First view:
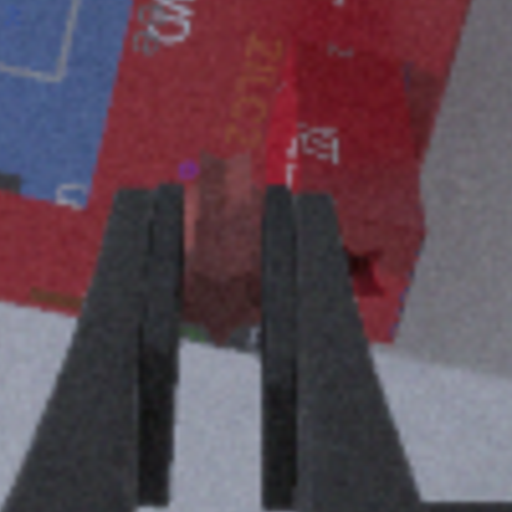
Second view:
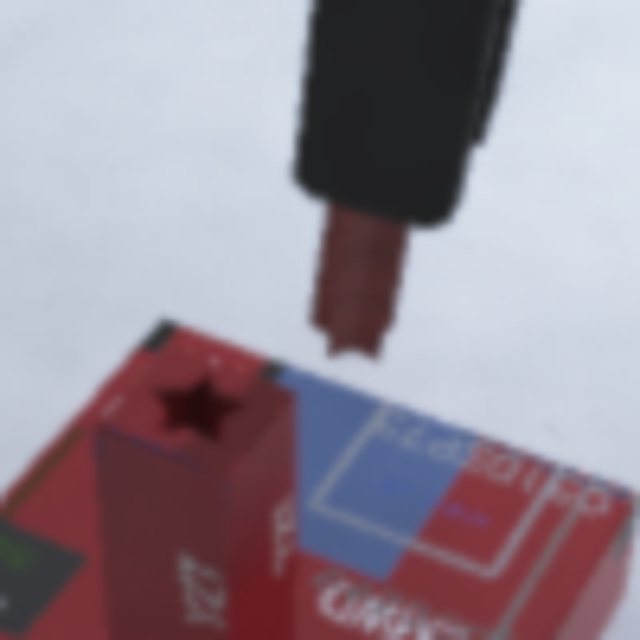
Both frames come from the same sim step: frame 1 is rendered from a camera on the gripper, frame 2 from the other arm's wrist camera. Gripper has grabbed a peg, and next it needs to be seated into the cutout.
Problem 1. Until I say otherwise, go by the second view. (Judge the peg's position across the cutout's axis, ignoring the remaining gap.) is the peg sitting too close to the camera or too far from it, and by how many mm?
too far from the camera, 8.8 mm
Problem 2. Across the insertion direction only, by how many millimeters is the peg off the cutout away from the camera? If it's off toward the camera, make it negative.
+8.8 mm
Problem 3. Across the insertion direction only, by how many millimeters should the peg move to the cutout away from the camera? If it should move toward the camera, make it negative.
-8.8 mm
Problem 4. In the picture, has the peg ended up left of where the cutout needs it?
No
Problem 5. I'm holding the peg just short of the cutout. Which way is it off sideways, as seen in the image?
Right.
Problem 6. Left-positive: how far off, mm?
-13.6 mm
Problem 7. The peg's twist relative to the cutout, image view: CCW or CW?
CCW
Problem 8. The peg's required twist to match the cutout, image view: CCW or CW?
CW
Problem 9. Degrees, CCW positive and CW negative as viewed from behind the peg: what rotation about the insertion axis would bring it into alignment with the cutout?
-12°
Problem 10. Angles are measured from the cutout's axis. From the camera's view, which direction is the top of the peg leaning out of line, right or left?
Right
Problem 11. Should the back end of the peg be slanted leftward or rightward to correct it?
It should be slanted leftward.
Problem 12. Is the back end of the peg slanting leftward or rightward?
It slants rightward.
